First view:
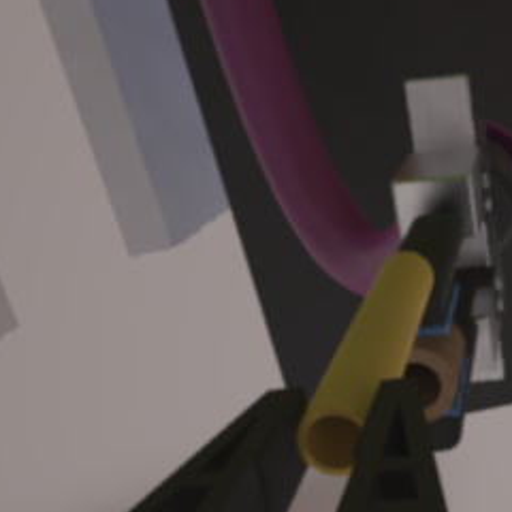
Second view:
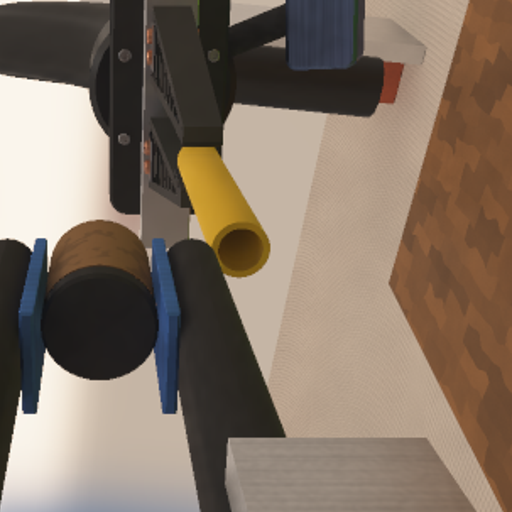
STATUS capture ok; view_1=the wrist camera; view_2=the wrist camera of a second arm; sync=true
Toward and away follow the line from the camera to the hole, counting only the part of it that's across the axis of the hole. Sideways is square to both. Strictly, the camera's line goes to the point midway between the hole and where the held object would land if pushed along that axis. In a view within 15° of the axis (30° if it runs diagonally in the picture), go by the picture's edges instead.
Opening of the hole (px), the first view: (415, 386)
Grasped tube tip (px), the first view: (406, 276)
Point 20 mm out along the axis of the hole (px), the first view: (404, 424)
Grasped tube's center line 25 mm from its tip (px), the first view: (390, 315)
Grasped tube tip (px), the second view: (240, 250)
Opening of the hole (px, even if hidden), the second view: (99, 267)
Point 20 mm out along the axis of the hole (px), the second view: (99, 235)
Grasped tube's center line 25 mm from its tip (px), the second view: (223, 213)
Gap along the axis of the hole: 2.7 mm
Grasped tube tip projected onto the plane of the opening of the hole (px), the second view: (242, 254)
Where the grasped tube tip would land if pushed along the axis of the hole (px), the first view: (408, 273)
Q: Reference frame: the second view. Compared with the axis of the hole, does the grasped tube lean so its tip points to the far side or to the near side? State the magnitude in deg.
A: 0°
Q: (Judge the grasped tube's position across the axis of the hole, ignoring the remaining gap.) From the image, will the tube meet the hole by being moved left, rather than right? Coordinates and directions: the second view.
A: Yes
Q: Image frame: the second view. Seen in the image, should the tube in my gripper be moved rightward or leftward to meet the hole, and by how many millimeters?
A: Leftward, 28.1 mm
